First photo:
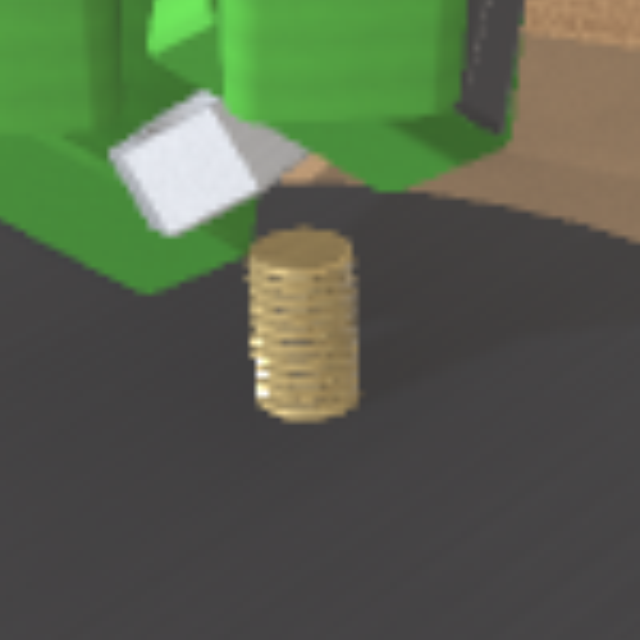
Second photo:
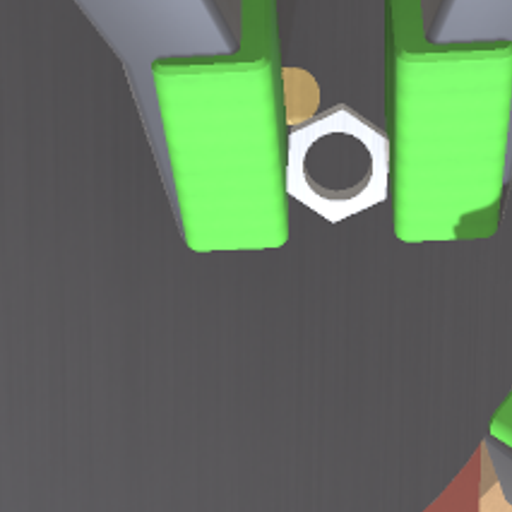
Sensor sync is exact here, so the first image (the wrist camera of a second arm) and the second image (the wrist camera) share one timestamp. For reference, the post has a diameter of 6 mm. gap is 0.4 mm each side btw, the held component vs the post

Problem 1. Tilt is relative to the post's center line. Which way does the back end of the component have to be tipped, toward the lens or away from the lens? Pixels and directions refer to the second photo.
Away from the lens

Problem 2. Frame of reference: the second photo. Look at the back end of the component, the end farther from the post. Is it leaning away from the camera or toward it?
Toward it

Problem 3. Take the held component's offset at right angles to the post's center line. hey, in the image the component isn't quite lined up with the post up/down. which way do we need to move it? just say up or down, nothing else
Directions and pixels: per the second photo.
up

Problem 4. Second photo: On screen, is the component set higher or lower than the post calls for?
lower

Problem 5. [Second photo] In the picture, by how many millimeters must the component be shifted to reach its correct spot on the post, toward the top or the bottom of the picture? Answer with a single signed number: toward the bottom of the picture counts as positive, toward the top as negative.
-5.9 mm

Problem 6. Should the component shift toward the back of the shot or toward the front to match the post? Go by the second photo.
Toward the front

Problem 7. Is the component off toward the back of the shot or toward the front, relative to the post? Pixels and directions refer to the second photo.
Toward the back

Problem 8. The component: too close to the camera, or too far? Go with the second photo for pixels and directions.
Too far

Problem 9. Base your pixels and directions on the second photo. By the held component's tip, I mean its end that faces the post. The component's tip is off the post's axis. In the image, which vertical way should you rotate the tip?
Down

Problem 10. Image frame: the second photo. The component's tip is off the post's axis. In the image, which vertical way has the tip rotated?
Up
